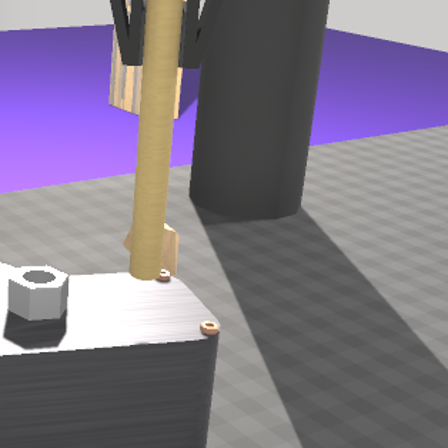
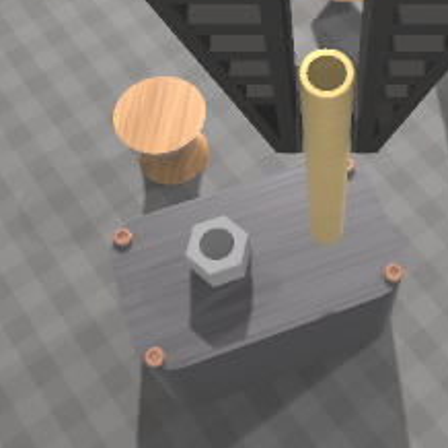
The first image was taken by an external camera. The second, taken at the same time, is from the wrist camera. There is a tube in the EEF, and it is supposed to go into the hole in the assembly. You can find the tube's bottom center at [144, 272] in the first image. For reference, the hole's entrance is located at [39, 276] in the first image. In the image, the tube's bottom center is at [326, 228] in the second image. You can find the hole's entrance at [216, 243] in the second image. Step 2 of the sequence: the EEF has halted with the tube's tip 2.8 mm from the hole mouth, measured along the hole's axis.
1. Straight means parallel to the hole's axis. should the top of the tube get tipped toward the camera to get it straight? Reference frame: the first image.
no
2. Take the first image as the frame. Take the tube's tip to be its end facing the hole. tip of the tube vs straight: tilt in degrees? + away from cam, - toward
+8°
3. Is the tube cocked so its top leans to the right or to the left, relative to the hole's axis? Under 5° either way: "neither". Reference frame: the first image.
neither
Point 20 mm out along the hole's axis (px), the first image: [41, 216]
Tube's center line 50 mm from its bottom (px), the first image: [156, 121]
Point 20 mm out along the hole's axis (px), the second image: [207, 214]
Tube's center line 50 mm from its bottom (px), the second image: [326, 165]
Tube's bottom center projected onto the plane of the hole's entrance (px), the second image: [326, 232]
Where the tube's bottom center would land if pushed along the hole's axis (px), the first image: [144, 280]
